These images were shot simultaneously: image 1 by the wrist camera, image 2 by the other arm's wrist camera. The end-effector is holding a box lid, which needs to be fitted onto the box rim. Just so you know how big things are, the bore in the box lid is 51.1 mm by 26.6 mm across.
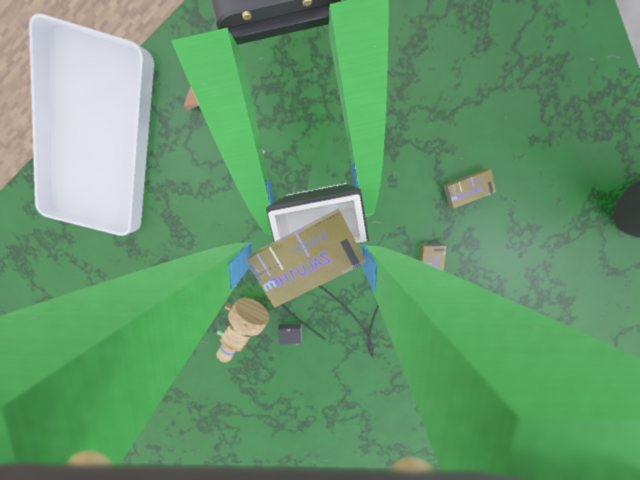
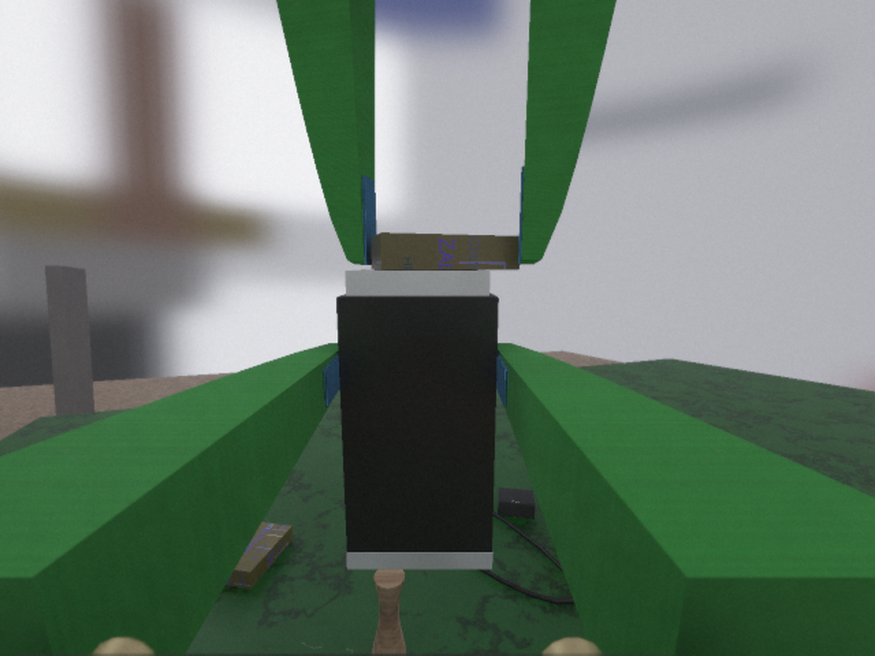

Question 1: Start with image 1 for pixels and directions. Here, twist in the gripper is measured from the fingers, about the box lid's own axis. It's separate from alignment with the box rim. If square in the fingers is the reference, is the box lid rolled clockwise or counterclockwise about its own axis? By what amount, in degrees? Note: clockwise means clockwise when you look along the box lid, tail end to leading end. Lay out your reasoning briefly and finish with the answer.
Across its leading end, its midline runs from (265, 275) to (350, 232)
Square in the fingers, that would run from (258, 253) to (355, 255)
So it's rolled about 29° counterclockwise
=> 29° counterclockwise
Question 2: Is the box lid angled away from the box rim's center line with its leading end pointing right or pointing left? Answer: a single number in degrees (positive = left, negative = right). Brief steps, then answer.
Leading end at (307, 254)
10 mm back along its center line: (306, 259)
If it were straight, that would be at (306, 259)
The difference has a component of 0.0 px right
At about 1.92 px/mm, that's 0.0 / 1.92 = 0.0 mm
Its tail end leans asin(0.0 / 10) = 0° that way
=> 0
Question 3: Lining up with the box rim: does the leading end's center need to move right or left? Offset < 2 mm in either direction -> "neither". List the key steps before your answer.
Leading end at (307, 254), box rim at (318, 227)
Gap along the axis ≈ 0.2 mm
Pushed straight on, it lands at (307, 254)
Its miss has a component of 10.9 px left
Scale that way ≈ 1.82 px/mm
Offset = 10.9 / 1.82 = 6.0 mm
=> right
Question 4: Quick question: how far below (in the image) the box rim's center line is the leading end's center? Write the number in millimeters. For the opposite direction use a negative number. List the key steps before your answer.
Leading end at (307, 254), box rim at (318, 227)
Gap along the axis ≈ 0.2 mm
Pushed straight on, it lands at (307, 254)
Its miss has a component of 26.9 px down in the image
Scale that way ≈ 1.77 px/mm
Offset = 26.9 / 1.77 = 15.2 mm
=> +15.2
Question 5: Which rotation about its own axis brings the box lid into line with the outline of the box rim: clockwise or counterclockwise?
clockwise
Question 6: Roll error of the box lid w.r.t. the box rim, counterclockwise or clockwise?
counterclockwise
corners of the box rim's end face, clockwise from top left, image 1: (268, 213), (359, 195), (366, 241), (278, 257)
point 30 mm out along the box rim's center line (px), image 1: (317, 240)
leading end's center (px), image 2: (442, 269)
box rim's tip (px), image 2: (419, 270)
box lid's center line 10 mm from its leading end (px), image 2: (442, 244)
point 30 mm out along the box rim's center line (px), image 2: (418, 186)
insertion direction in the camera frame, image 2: [0.00, 0.99, 0.16]
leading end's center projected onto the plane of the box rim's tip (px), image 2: (442, 269)
